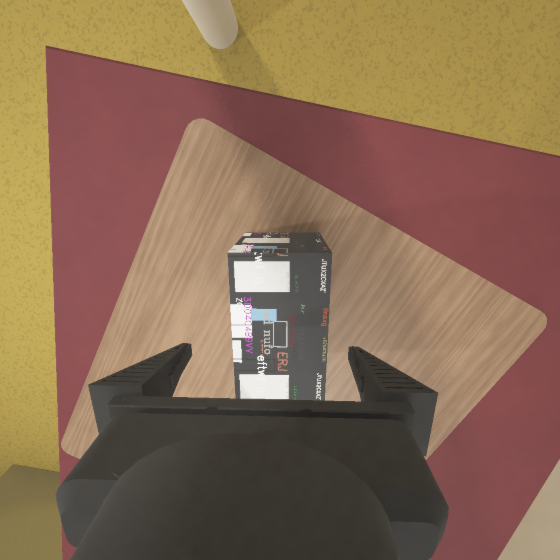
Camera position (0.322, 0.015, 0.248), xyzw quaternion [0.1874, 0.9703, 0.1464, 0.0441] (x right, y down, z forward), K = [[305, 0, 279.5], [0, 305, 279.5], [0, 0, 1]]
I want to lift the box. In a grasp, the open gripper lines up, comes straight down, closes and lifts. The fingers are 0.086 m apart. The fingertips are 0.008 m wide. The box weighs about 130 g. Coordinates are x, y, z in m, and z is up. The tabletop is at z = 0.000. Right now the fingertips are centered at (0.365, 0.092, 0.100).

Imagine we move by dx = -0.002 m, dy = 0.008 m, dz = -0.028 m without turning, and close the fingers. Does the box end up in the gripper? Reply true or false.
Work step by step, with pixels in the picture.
Open fingertips: (213, 335) and (346, 338)
Their height above the table: 0.071 m
Way in: clear.
The fingers overlap it by 0.005 m from their tips.
Width at the pads: 0.059 m
Once gripped, the pads press on it head-on.
Weight: about 130 g
Center of mass: (281, 314), 0.003 m horizontally from the middle of where it's gripped
The pads can hold that.
Answer: true

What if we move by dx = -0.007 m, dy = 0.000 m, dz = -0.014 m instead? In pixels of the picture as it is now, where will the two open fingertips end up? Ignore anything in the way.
(209, 333) and (354, 336)

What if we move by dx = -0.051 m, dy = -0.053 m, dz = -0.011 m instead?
(240, 223) and (407, 224)

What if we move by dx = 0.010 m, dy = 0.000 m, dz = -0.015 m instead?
(185, 342) and (327, 344)

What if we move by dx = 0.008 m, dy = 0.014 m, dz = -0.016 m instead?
(199, 358) and (338, 361)
